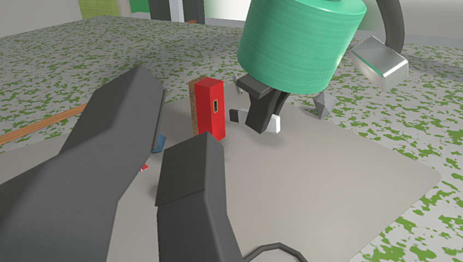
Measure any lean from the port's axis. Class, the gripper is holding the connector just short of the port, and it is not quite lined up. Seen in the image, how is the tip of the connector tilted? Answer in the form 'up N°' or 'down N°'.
down 5°

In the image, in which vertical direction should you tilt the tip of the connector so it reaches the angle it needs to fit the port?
Up

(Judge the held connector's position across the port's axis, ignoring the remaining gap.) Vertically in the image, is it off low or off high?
Low

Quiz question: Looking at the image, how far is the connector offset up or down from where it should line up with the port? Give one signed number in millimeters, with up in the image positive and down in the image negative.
-4 mm

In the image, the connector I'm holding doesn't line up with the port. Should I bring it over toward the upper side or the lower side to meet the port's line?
upper

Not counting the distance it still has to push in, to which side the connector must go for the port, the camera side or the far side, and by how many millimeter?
To the camera side, 3 mm.

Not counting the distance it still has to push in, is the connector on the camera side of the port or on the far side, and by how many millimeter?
On the far side, 3 mm.
